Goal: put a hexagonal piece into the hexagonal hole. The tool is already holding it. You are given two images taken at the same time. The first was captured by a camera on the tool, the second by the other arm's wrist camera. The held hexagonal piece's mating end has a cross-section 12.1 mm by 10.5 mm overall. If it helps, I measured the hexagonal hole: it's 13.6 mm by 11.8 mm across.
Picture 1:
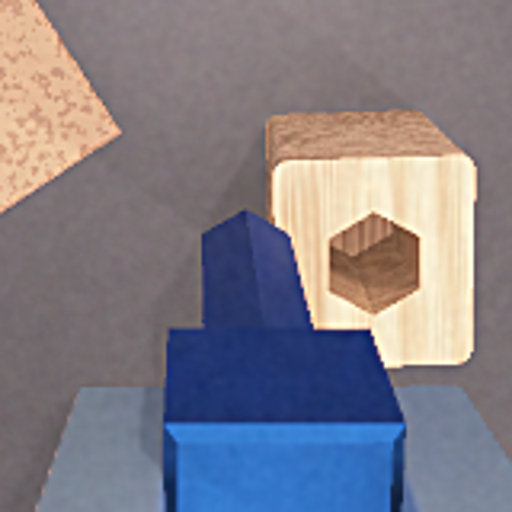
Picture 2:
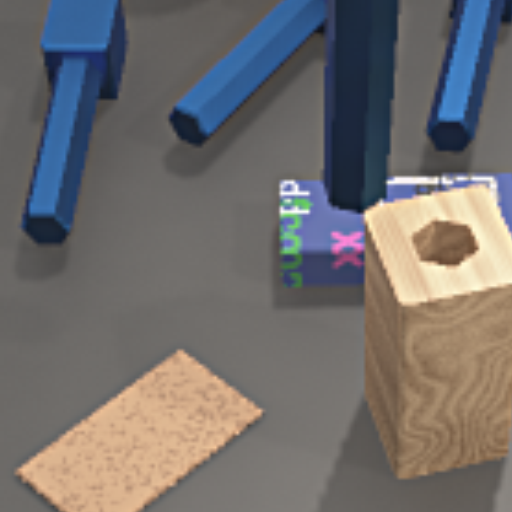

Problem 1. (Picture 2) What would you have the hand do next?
Tilt the hexagonal piece's tail end 2° left and 2° farther from the camera, pivoting on its tip. Move the hexagonal piece 16.9 mm right and 1.1 mm farther from the camera. Then guide it straight in.
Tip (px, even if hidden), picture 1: [245, 257]
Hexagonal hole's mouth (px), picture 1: [374, 264]
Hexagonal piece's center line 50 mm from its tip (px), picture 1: [263, 395]
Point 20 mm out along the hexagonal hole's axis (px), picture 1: [388, 299]
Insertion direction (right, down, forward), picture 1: [0.03, -0.29, 0.96]
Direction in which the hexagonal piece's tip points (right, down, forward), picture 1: [0.00, -0.34, 0.94]
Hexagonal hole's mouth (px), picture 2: [444, 243]
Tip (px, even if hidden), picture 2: [354, 193]
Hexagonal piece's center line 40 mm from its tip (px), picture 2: [362, 10]
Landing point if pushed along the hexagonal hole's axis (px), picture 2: [355, 245]
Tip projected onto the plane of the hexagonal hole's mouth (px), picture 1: [244, 237]
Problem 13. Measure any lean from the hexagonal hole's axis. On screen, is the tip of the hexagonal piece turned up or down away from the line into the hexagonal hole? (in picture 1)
up
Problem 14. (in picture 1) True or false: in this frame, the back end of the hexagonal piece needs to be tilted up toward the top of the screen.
True
